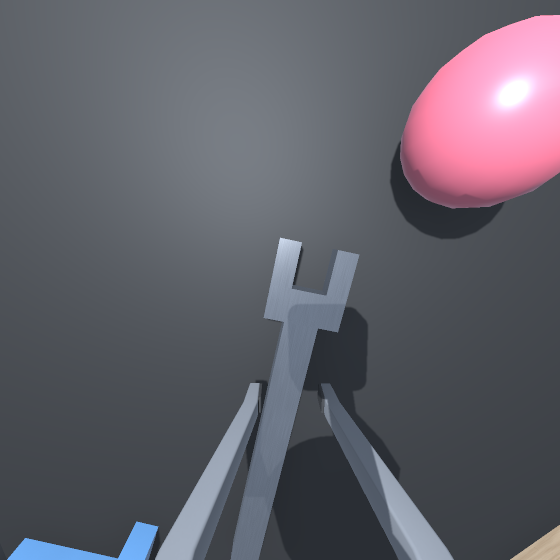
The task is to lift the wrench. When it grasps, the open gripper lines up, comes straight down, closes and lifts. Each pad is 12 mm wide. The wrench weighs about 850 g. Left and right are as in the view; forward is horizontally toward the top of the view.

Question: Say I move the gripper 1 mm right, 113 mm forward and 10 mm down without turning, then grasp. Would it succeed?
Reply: No.

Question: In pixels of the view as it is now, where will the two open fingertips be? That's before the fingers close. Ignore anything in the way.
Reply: [261, 229] and [321, 230]

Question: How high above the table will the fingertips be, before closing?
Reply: 5 mm
